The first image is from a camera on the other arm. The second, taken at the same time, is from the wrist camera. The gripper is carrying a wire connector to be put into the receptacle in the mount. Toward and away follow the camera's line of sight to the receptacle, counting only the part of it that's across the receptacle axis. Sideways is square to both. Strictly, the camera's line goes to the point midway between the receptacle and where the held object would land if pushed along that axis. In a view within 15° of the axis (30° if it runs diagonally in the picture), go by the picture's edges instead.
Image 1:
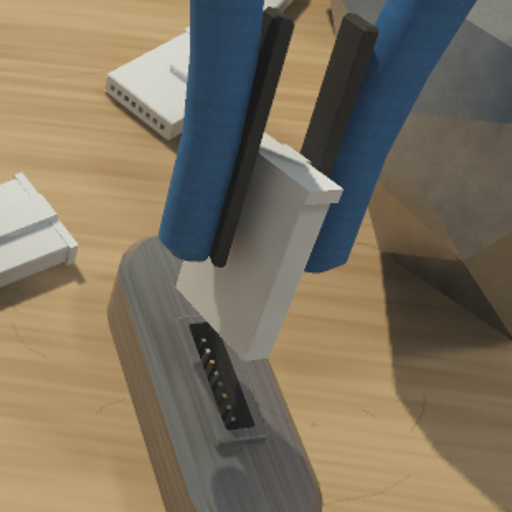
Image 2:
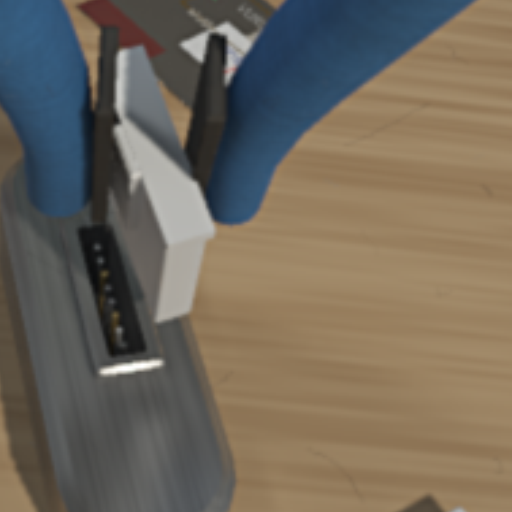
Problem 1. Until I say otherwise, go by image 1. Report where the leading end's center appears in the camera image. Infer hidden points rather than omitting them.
(219, 321)
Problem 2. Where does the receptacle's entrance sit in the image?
(220, 373)
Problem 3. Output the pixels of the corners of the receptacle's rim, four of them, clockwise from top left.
(187, 324), (215, 321), (255, 426), (226, 430)
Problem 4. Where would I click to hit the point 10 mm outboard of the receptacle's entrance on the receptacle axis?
(238, 339)
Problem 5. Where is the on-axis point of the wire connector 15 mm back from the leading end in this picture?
(247, 241)
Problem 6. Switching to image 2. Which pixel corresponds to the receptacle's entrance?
(110, 287)
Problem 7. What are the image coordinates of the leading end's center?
(144, 239)
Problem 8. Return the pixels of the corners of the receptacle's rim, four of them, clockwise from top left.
(75, 227), (111, 223), (148, 352), (109, 358)
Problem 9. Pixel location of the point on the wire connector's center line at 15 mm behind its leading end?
(149, 192)
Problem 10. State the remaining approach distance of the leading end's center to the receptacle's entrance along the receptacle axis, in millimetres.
12.4 mm
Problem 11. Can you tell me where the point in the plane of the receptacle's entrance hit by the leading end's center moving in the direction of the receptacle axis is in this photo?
(136, 298)
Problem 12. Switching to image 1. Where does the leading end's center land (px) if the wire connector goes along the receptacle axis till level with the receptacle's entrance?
(199, 364)
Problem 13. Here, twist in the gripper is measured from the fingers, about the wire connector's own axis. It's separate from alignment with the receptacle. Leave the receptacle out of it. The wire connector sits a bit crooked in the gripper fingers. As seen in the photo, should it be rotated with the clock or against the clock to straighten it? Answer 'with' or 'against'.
with
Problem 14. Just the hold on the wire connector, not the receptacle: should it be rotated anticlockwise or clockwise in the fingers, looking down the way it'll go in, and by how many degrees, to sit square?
Clockwise, 21°
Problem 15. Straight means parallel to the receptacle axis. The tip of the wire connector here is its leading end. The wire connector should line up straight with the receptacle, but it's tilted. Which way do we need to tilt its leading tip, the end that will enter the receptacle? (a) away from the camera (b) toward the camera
a
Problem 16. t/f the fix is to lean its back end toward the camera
true
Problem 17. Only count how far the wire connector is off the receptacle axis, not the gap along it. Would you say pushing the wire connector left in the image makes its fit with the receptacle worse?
Yes
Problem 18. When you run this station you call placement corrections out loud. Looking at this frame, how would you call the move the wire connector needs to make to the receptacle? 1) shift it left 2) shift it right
2
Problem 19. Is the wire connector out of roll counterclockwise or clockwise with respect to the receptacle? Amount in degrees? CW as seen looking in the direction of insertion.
7 deg counterclockwise
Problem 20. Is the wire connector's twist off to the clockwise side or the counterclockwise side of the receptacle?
counterclockwise
